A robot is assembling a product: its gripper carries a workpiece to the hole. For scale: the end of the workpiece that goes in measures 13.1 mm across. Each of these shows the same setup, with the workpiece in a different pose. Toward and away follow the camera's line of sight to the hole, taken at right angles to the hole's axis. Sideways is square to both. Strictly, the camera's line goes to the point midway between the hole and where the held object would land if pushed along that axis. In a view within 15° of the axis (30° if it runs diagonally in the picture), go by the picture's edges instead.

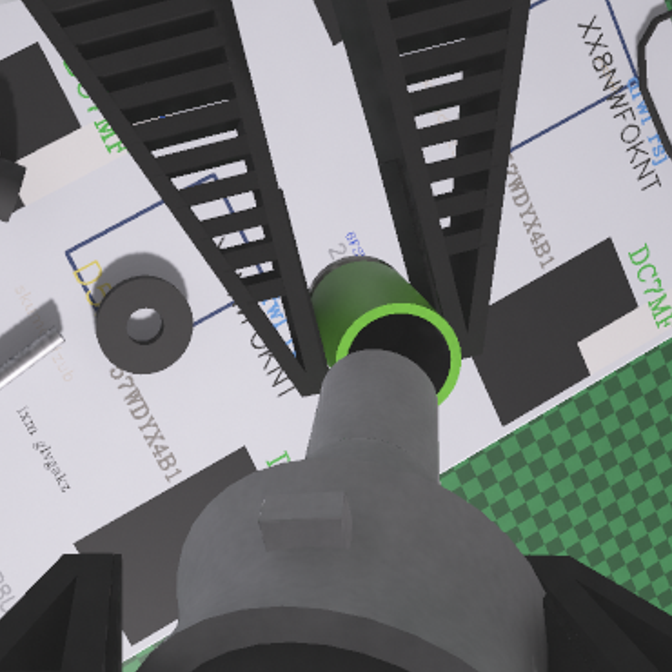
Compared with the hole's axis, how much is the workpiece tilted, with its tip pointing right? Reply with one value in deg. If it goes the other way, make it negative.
17
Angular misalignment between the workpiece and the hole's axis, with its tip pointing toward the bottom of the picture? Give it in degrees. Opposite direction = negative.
-5
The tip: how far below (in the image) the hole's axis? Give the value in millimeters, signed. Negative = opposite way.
0.0
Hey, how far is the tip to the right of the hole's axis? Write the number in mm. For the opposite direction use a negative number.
-4.5

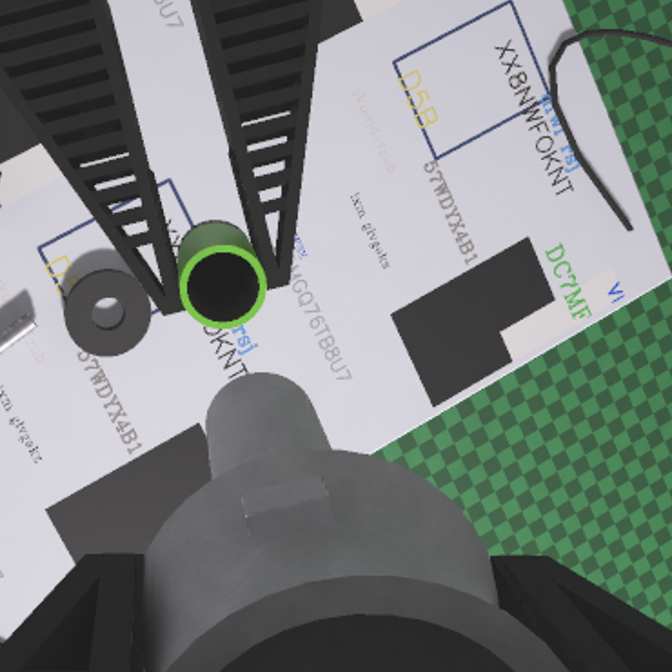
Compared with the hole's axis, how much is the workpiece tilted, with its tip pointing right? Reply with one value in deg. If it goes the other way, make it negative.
0
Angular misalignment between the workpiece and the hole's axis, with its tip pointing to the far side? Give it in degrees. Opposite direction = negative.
0
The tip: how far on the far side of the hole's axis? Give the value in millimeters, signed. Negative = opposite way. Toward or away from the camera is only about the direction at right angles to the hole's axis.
0.0
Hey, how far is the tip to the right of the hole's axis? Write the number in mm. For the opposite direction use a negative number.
0.0

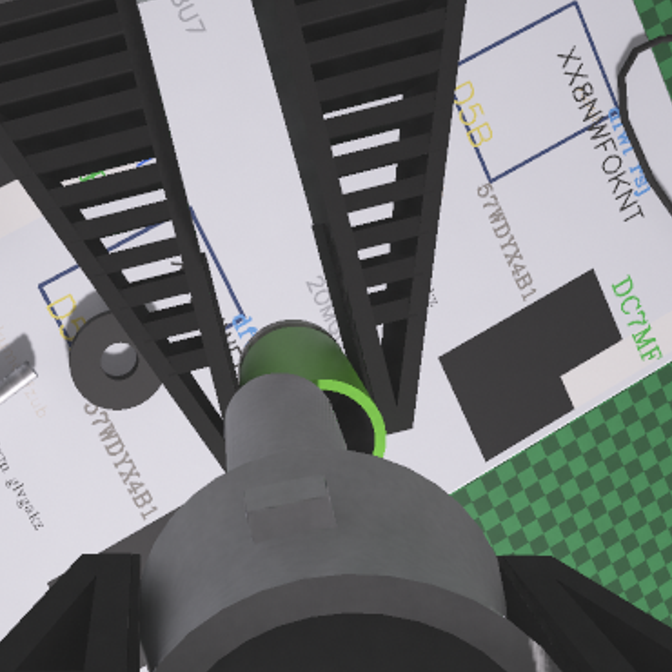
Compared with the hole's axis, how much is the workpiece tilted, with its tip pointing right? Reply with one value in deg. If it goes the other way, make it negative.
3
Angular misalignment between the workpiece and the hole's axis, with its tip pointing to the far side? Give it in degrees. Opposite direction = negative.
1
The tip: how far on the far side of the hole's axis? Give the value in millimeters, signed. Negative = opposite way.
-5.1
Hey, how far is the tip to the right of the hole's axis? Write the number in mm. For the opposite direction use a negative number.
-3.8

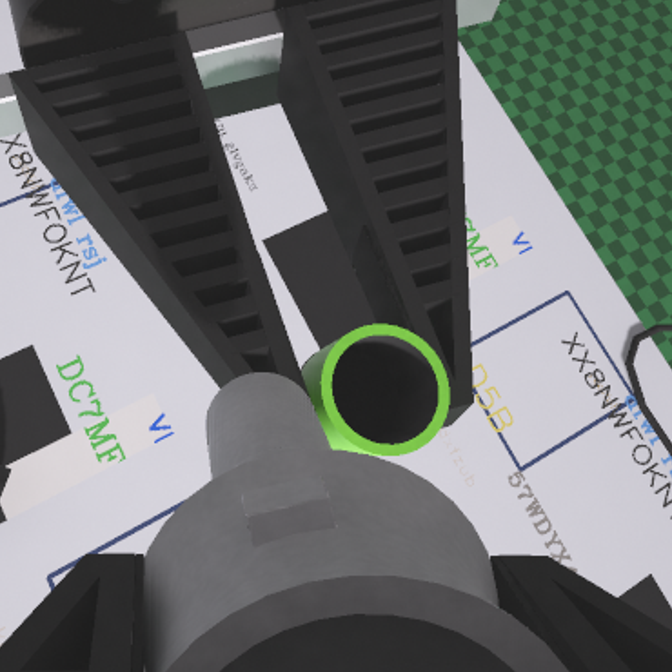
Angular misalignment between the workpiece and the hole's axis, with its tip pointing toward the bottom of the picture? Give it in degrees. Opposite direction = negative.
-27
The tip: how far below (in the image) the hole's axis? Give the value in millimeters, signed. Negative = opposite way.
3.3
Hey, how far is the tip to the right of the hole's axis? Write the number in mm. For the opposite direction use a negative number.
-16.3

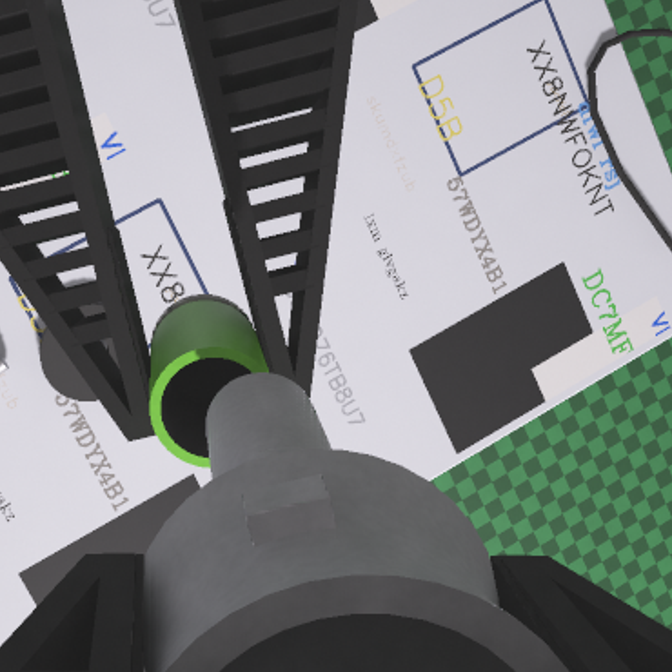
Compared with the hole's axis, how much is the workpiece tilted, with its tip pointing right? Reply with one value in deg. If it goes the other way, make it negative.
0
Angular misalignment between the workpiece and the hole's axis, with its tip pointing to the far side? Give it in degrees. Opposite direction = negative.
0
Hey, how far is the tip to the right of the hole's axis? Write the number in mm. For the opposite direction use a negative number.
5.2

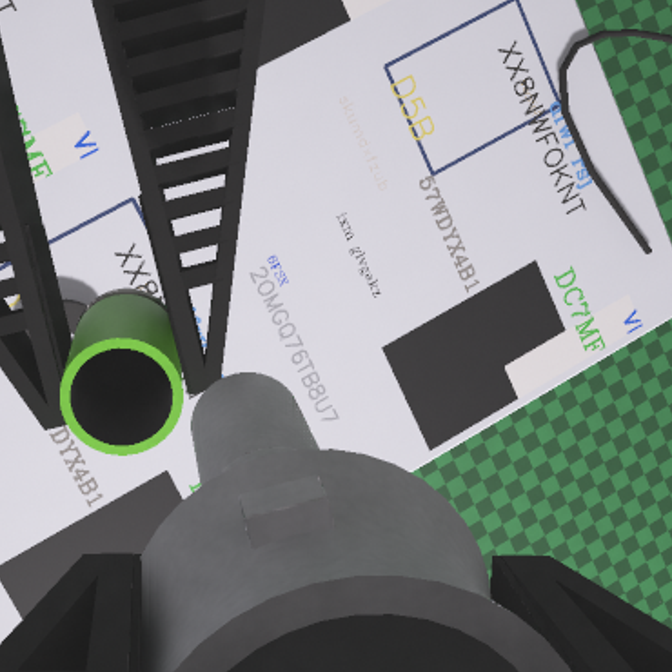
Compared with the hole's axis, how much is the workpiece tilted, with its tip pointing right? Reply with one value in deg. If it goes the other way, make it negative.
-2
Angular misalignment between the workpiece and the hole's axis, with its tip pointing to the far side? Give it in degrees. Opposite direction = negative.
0
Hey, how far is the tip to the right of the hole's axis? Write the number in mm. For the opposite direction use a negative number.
15.0

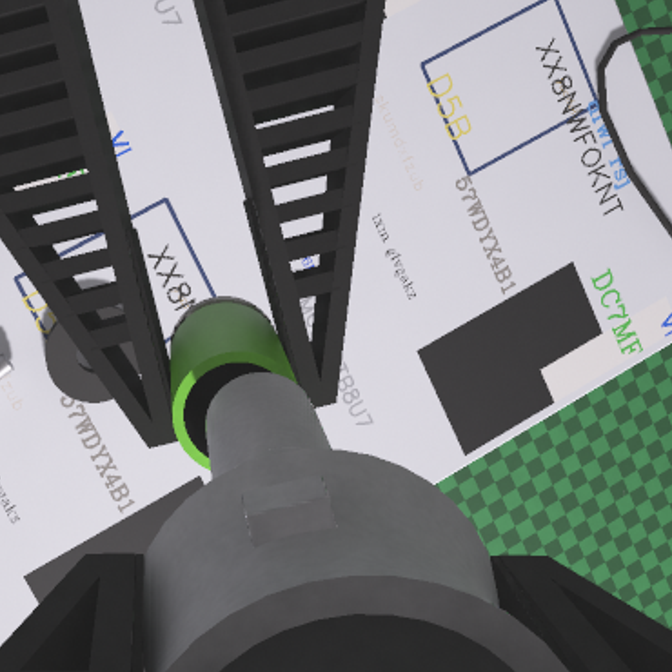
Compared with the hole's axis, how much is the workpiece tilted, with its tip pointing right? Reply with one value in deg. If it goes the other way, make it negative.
0
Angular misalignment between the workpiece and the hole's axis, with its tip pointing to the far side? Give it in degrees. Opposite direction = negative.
0
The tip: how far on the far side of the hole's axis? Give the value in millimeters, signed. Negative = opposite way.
0.6
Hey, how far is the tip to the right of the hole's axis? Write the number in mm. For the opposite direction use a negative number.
2.3

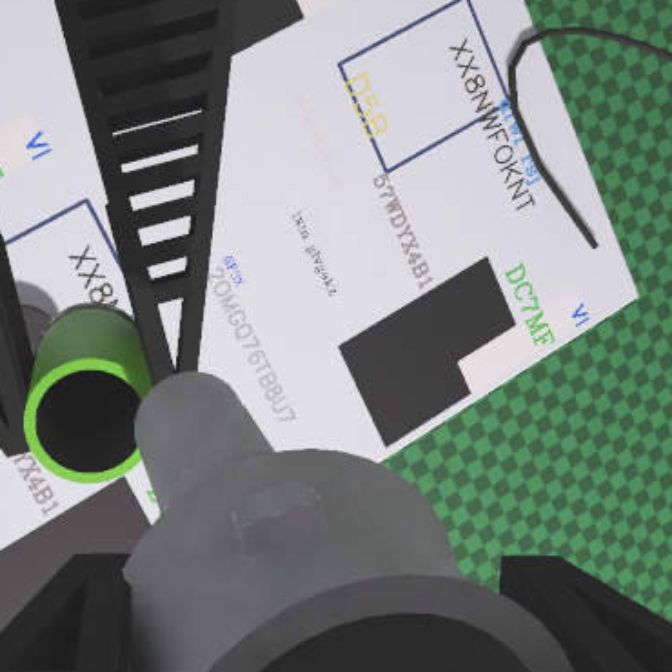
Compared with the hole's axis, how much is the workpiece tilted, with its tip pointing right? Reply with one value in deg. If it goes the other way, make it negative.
-7
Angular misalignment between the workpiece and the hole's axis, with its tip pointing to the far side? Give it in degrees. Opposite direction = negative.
-1
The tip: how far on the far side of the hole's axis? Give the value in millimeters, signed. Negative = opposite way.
-0.3
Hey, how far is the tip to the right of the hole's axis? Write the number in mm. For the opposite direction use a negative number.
11.3
